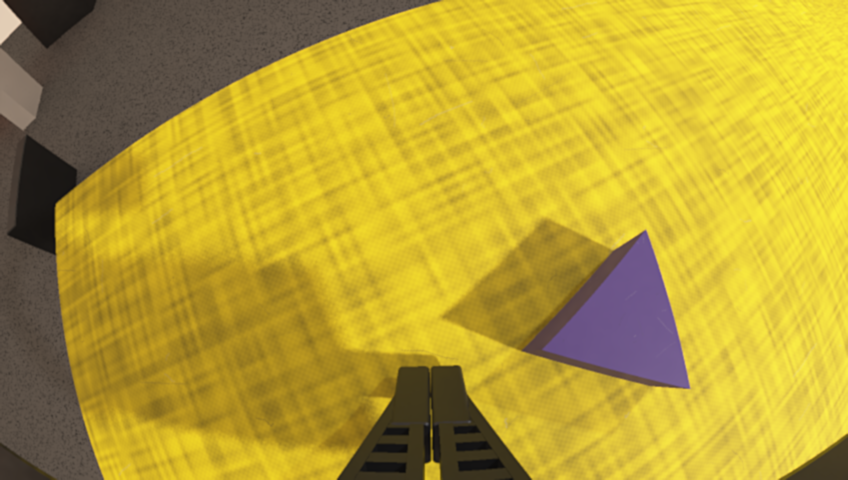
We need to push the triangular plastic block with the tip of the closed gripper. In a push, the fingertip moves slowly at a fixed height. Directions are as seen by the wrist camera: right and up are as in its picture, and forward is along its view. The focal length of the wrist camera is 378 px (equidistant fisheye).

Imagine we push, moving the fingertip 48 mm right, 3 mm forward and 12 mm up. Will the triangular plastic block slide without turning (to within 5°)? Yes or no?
Yes

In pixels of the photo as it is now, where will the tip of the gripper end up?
(560, 343)

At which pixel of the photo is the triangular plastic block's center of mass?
(615, 326)

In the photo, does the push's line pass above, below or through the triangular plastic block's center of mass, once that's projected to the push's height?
Through it
